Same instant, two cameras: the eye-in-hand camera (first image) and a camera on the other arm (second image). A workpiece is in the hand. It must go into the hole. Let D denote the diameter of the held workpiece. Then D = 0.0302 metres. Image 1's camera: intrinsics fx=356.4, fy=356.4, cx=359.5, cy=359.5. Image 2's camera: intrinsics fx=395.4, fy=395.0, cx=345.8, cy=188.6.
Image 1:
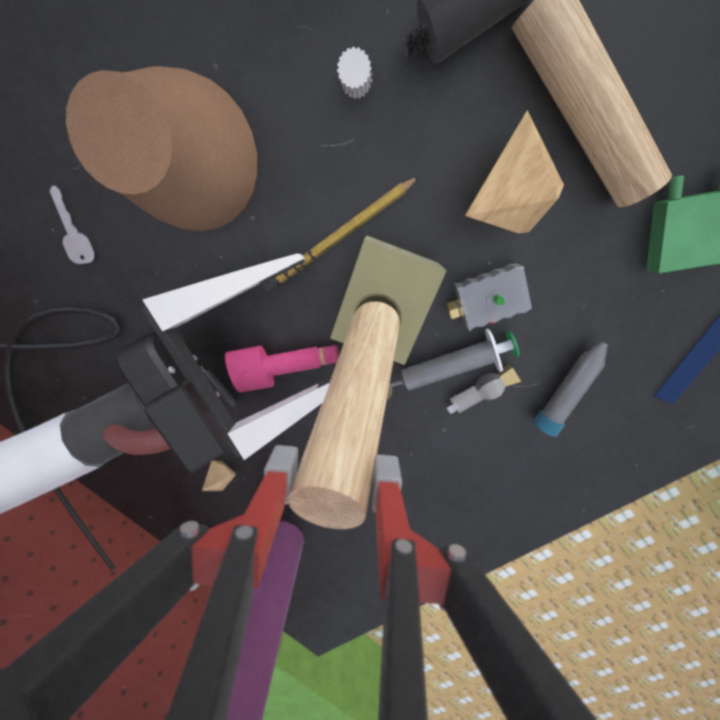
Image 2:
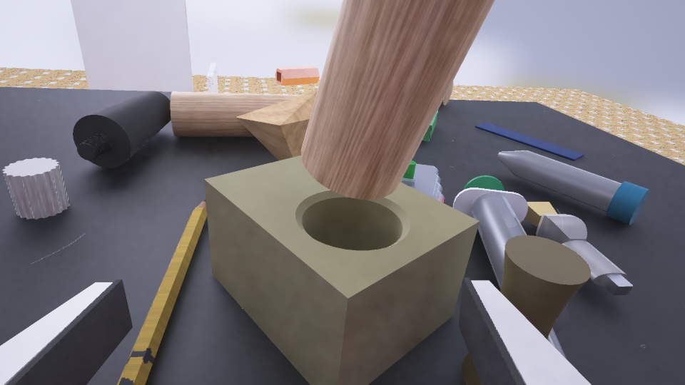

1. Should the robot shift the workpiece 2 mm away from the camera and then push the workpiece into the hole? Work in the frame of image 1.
No. Swing the workpiece's rear end 7 deg right and 18 deg toward the camera, pivoting on its tip. Then make that move, and slide it straight in.
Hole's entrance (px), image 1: [376, 318]
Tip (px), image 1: [376, 322]
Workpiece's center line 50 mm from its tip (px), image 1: [363, 372]
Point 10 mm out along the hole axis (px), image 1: [376, 322]
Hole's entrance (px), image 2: [353, 216]
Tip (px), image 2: [351, 162]
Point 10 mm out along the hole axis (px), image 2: [356, 187]
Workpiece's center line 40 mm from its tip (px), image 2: [404, 29]
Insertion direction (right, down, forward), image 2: [-0.09, 0.89, 0.46]
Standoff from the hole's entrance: 17 mm
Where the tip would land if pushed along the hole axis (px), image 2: [346, 213]
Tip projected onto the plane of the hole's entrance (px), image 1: [376, 315]
